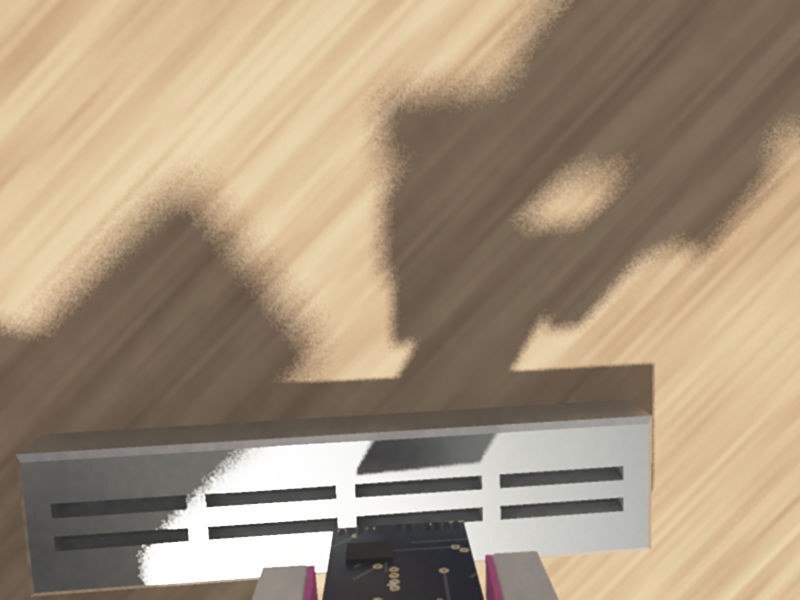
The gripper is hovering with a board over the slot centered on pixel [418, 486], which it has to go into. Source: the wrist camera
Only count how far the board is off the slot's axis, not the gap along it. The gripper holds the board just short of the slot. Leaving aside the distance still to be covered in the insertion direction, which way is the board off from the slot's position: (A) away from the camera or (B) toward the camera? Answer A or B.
A

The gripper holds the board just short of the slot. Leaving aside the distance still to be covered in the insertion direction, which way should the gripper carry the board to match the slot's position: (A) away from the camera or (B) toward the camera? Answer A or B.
B

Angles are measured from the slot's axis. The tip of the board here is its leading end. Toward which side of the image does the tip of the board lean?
Right

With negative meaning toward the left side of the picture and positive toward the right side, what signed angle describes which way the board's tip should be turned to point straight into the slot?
-3.0°

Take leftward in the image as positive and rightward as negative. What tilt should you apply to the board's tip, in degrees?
3.0°

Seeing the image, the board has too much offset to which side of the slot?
The left

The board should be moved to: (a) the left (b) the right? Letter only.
b
